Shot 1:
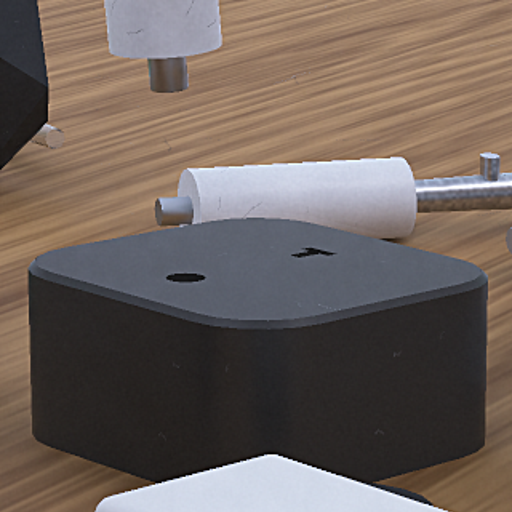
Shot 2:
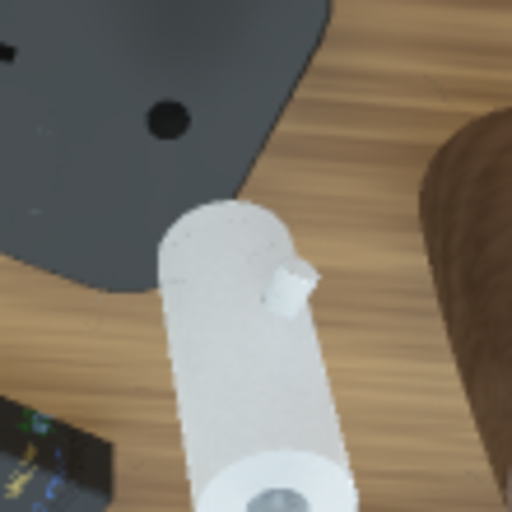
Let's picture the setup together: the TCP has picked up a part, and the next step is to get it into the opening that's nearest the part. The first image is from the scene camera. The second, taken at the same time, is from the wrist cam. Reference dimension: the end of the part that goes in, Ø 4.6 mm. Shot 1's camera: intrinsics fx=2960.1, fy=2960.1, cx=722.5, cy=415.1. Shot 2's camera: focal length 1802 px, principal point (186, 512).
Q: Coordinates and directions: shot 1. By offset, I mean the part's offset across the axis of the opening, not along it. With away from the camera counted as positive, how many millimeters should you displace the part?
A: 4.0 mm
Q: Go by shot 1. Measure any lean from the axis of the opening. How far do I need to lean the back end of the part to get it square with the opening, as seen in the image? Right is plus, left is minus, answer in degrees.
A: 4°
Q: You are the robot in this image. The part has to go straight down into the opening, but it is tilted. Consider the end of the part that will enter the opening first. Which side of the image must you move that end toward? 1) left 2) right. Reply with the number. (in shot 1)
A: 1
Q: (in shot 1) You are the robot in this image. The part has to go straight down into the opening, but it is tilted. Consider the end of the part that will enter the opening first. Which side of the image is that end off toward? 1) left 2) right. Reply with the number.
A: 2
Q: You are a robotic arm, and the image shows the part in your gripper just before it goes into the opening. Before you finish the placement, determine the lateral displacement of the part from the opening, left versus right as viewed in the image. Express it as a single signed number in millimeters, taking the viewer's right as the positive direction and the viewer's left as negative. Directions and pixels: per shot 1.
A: -1.7 mm
